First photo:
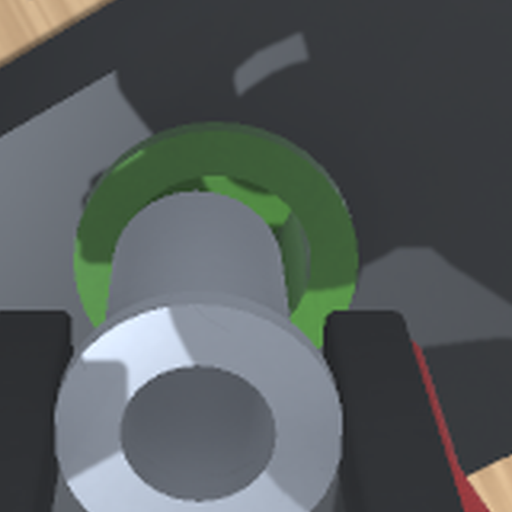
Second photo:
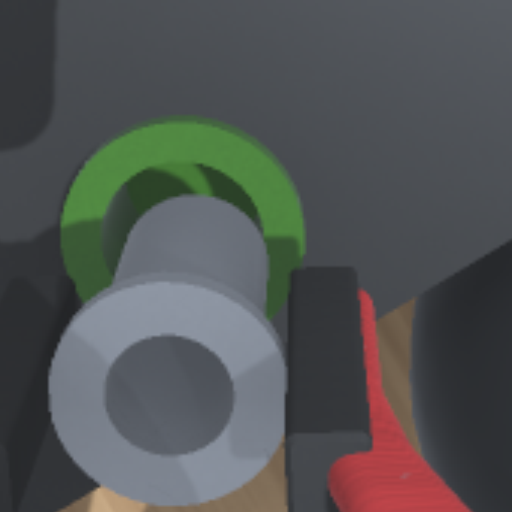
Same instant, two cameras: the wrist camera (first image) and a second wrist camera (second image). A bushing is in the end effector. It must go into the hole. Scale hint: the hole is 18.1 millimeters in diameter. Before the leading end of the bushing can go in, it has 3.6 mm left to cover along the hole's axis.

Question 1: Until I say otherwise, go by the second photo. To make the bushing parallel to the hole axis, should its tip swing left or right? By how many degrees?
0°
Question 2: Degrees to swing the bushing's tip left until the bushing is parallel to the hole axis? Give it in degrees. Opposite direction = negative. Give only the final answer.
0
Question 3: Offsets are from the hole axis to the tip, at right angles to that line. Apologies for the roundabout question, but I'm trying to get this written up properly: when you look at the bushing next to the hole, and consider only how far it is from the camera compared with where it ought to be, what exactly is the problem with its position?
It's too far from the camera
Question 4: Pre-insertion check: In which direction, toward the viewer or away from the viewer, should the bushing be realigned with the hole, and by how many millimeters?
Toward the viewer, 1 mm
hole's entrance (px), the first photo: [215, 264]
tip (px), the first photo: [197, 269]
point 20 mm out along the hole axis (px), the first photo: [219, 377]
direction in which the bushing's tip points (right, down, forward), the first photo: [0.03, -0.28, 0.96]
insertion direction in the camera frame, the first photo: [0.03, -0.28, 0.96]
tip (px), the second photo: [195, 263]
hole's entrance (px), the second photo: [182, 239]
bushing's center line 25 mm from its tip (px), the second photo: [170, 388]
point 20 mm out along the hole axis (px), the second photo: [161, 328]
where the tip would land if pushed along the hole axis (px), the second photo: [198, 249]
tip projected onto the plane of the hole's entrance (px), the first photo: [197, 252]
